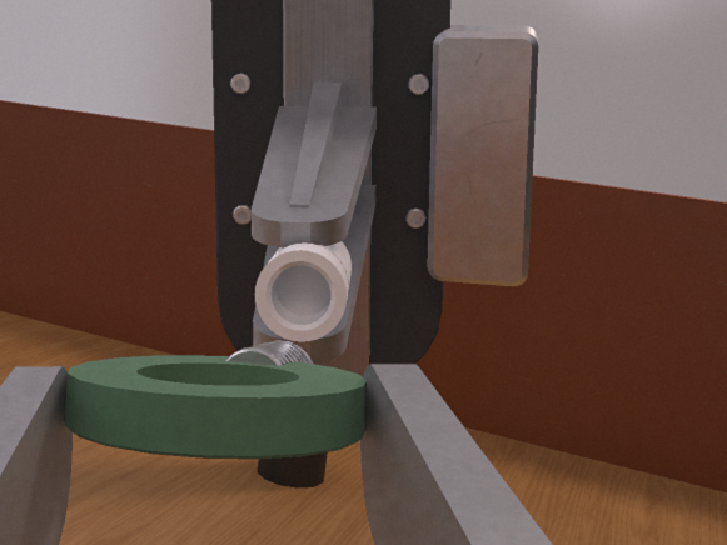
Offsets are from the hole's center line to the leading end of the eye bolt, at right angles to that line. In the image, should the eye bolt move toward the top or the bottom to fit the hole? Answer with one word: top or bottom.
top
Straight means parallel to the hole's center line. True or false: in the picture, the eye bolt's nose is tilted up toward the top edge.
False
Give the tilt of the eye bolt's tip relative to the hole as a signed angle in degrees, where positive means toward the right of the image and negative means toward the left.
+13°
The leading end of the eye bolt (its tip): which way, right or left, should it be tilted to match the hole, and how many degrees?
Left, 13°
